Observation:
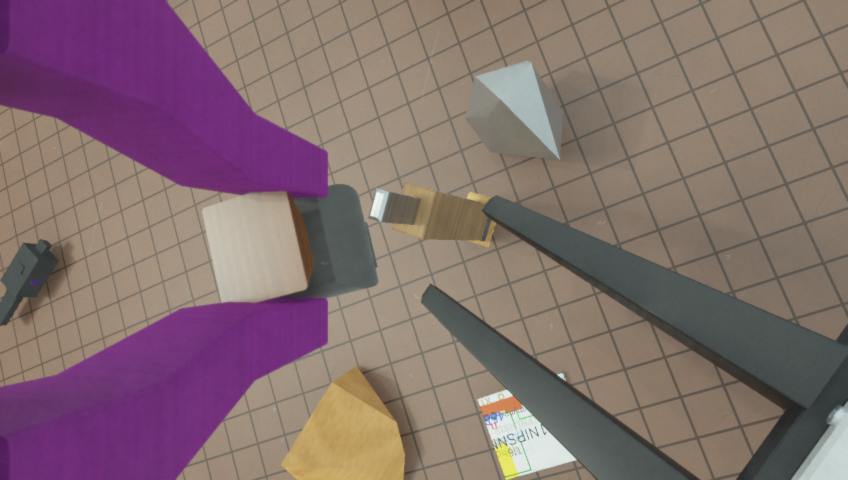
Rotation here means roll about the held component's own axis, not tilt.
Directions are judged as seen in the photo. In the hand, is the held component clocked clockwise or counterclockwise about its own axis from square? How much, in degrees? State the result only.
Counterclockwise, 14°
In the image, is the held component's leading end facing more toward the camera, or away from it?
Away
